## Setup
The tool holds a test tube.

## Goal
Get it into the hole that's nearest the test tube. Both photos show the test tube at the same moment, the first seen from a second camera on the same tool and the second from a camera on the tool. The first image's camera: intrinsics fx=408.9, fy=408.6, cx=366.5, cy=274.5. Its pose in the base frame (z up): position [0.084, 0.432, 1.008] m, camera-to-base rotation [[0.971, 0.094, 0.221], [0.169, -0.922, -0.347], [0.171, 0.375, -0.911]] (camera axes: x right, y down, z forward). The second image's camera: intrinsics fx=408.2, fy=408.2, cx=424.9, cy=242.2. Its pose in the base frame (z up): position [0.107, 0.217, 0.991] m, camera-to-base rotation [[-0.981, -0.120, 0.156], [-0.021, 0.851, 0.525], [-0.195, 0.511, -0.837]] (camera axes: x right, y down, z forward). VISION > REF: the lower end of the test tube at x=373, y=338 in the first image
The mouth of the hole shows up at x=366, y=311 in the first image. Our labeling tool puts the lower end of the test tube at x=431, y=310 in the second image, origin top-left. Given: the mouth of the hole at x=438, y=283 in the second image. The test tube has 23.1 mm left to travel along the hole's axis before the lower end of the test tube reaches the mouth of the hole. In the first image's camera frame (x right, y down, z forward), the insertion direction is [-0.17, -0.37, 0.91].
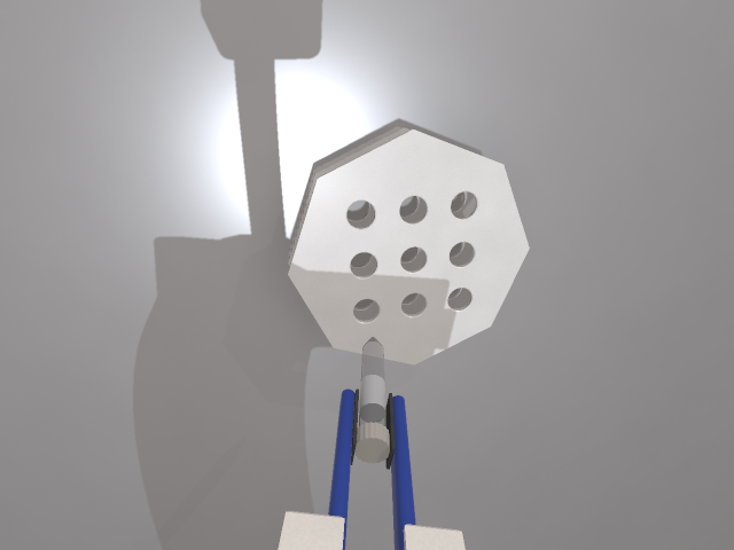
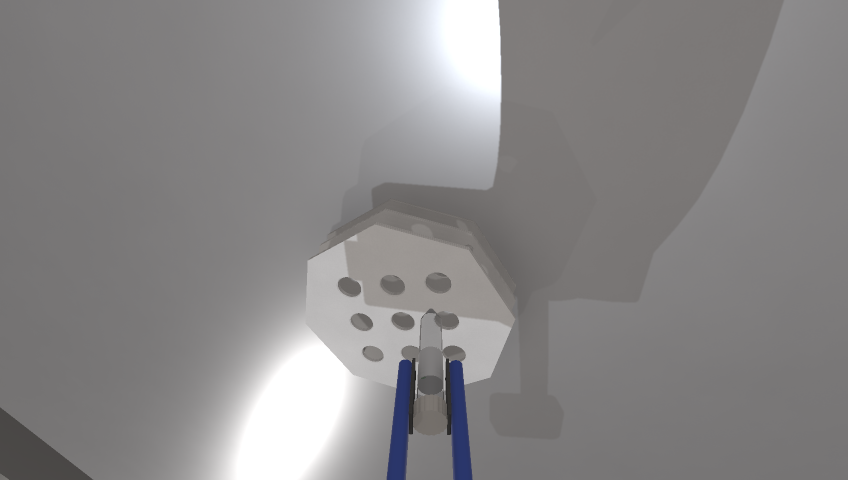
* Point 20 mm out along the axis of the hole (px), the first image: x=373, y=331
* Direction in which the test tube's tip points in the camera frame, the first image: [0.02, -0.44, 0.90]
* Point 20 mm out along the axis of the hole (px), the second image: x=431, y=309
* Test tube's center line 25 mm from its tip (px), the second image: x=430, y=347
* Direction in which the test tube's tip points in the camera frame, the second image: [0.02, -0.44, 0.90]
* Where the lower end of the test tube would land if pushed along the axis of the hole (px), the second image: x=439, y=280
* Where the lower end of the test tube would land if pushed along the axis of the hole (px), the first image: x=364, y=315
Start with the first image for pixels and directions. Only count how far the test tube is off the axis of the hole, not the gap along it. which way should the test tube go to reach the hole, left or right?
right
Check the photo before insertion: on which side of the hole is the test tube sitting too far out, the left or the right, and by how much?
The left, 1.5 mm
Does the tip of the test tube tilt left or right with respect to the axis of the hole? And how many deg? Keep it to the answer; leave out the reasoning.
12° right
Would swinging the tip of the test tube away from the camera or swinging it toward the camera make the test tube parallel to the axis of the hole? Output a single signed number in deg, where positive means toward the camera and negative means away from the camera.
0
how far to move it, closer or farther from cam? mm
closer, 1.6 mm
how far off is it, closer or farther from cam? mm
farther, 1.6 mm
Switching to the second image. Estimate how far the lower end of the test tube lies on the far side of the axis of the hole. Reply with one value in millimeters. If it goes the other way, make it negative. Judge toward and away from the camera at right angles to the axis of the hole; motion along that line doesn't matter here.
-2.2
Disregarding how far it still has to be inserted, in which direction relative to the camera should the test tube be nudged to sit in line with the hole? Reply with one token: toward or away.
away
